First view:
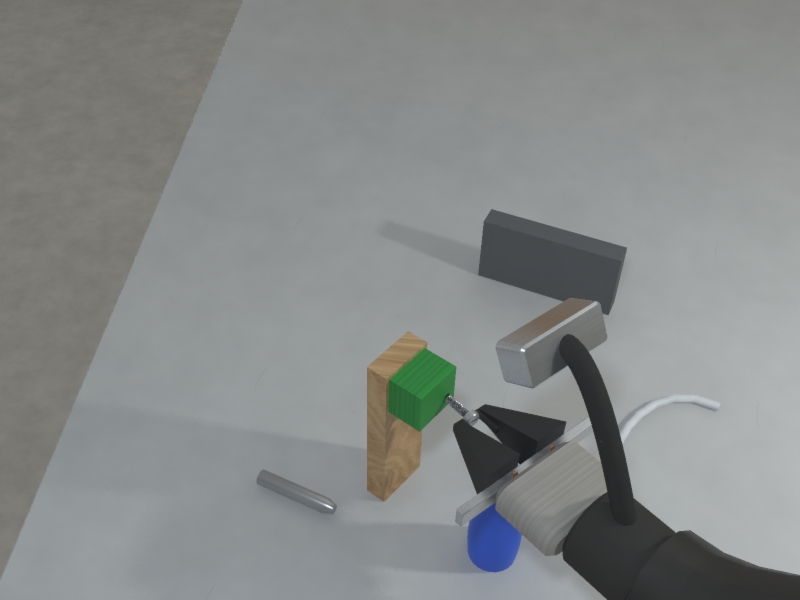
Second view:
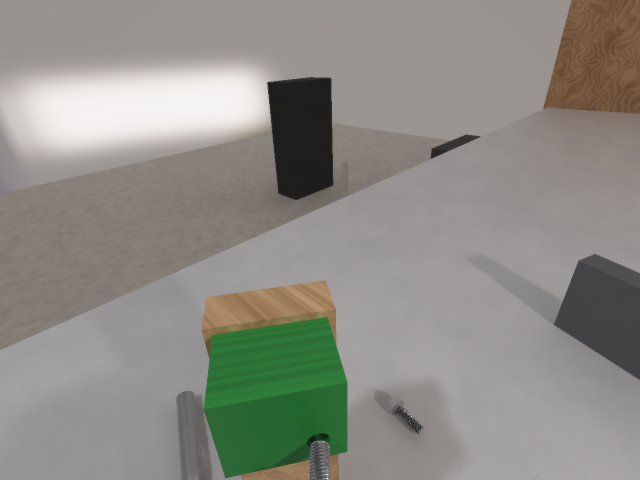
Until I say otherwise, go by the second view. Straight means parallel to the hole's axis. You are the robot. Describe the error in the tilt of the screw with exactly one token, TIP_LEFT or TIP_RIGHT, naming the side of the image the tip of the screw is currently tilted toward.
TIP_RIGHT
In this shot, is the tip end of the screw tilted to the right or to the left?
It's tilted to the right.
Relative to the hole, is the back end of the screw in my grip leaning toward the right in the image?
No
